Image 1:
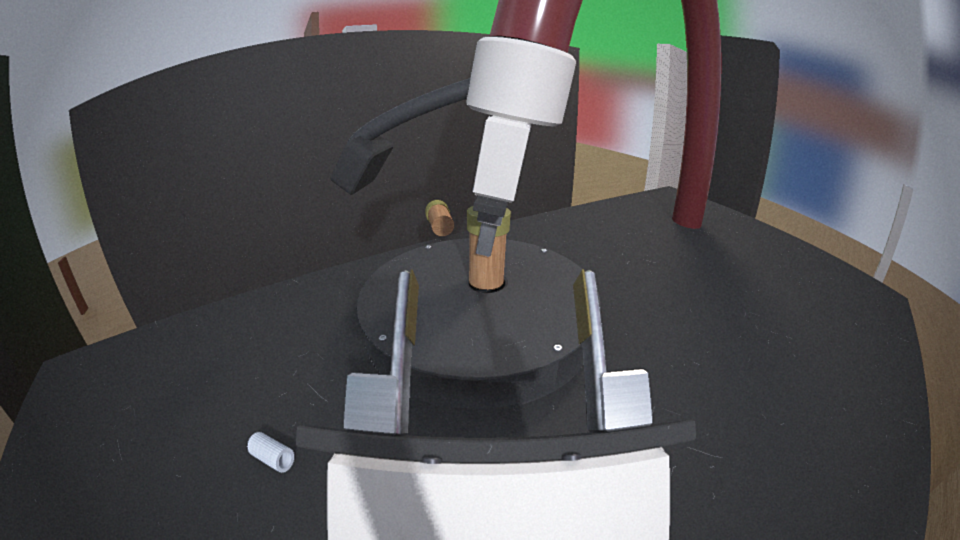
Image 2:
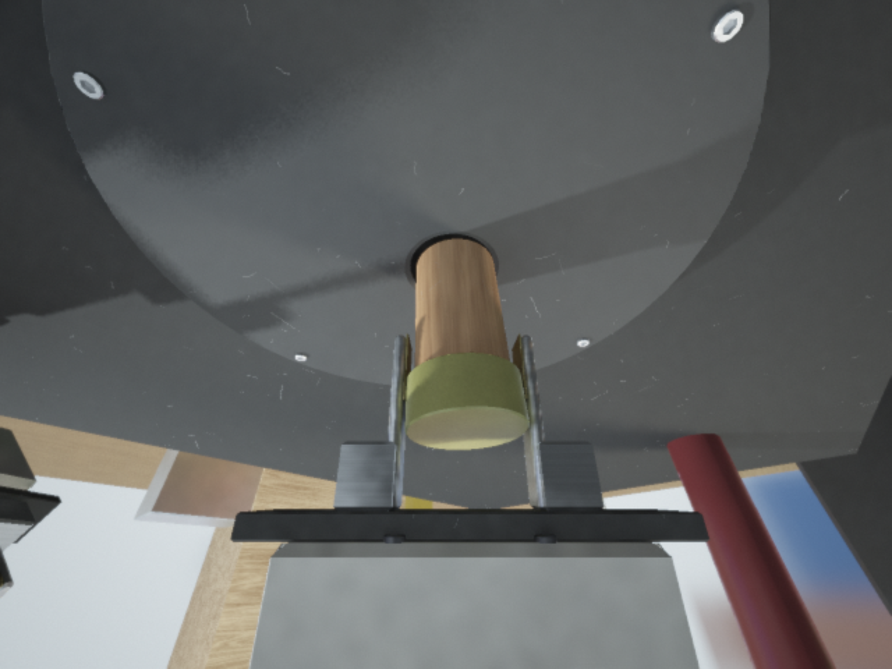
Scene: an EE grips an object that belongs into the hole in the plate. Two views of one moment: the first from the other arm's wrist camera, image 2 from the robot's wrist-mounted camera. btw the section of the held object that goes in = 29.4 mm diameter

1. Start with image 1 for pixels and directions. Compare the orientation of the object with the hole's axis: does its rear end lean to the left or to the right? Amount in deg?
Right, 2°
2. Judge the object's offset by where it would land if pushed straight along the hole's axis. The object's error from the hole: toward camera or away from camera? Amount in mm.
Away from camera, 1.4 mm.
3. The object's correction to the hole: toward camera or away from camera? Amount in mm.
Toward camera, 1.4 mm.
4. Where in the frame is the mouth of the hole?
(487, 281)
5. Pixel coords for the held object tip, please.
(486, 280)
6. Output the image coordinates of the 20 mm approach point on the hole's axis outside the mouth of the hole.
(487, 261)
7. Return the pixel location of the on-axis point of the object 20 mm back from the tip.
(487, 259)
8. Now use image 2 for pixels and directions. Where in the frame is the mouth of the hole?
(451, 270)
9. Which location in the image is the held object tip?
(455, 270)
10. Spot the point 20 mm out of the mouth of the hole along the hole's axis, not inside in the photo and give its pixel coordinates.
(453, 309)
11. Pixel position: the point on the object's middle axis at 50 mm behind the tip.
(464, 389)
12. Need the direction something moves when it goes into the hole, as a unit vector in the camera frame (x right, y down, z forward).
[-0.02, -0.80, 0.60]
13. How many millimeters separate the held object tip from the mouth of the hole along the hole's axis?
0.7 mm
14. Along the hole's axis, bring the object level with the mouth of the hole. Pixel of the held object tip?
(455, 268)
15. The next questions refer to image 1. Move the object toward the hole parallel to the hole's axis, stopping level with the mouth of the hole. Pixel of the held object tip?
(486, 281)
